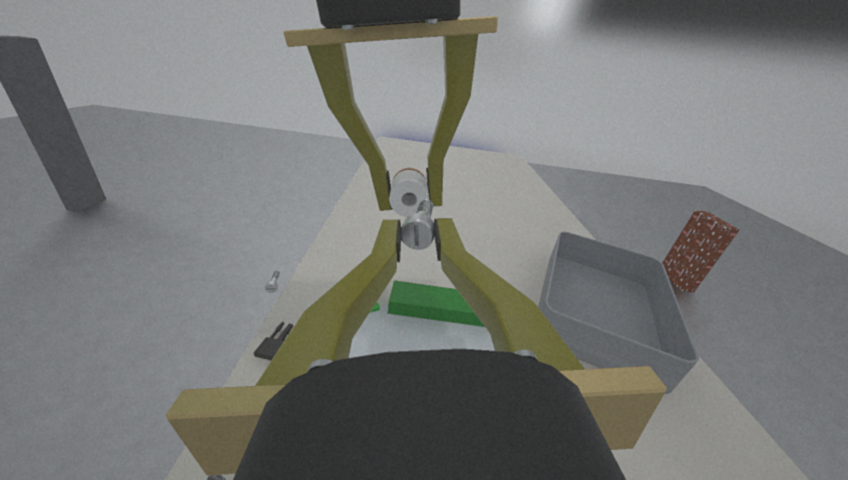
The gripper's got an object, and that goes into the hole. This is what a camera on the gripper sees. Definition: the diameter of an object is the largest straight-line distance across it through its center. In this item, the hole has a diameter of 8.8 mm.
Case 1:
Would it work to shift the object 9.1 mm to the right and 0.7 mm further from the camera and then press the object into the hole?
No. That move goes the wrong way. Swing the object's tail end 9.4° to the right, pivoting on its leading end. Move the object 9.1 mm to the left and 0.7 mm further from the camera. Then slide it straight in.
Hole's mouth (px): (409, 199)
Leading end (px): (426, 206)
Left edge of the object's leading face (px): (419, 206)
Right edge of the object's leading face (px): (433, 206)
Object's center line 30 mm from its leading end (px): (418, 231)
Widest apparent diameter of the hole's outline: 16 px
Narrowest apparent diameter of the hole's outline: 15 px
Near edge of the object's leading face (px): (426, 199)
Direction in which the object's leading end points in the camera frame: [0.11, -0.47, 0.87]
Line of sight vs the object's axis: 22.8°
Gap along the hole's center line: 12.1 mm
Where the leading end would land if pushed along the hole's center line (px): (425, 197)
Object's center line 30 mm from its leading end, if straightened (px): (429, 232)
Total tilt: 9.5°
